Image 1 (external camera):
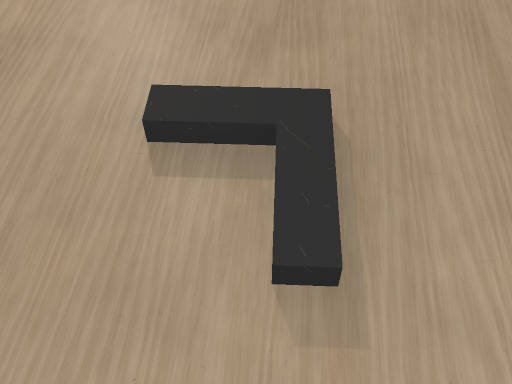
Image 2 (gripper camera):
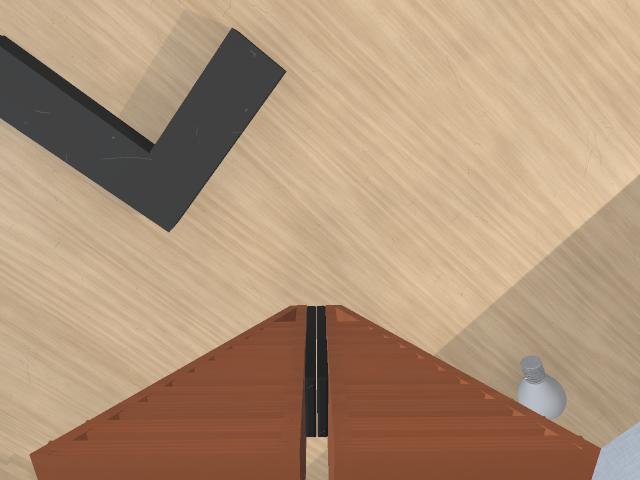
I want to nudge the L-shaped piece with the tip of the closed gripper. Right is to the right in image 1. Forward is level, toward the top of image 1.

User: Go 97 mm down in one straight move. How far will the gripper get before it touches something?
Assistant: All the way
